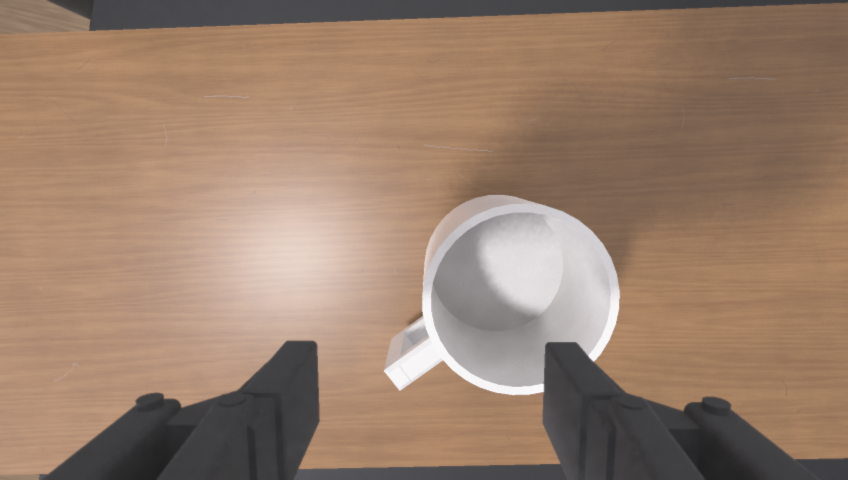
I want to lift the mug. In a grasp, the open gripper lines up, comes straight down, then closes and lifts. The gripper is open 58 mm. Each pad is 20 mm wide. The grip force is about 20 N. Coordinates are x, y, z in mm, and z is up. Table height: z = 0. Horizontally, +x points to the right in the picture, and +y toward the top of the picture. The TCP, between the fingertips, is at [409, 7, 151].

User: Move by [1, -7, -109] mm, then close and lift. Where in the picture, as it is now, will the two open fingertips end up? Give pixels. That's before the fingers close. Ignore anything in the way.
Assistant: [372, 298] and [492, 299]

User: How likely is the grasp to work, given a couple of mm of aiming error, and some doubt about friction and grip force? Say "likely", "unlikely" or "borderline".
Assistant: likely
